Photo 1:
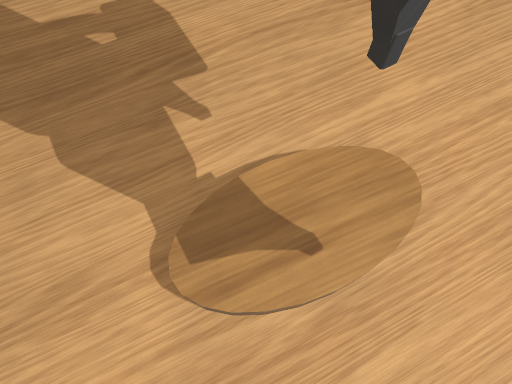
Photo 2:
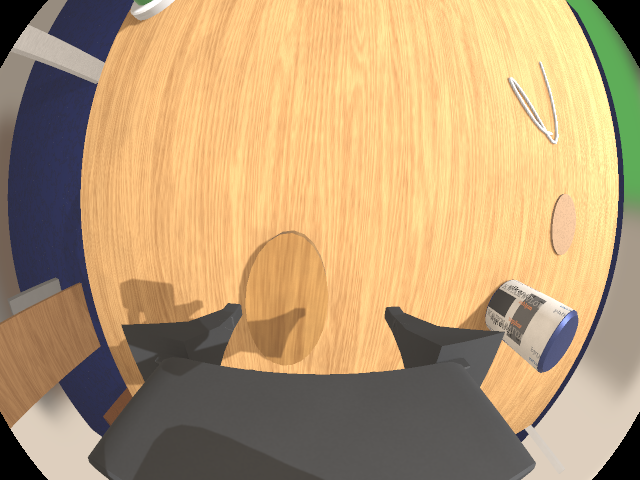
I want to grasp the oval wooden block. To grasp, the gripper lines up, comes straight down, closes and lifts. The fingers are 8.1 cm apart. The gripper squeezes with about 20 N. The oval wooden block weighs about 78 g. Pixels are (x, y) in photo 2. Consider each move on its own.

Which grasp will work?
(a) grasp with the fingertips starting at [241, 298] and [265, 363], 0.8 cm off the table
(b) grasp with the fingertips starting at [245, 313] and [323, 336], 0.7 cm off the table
(b)
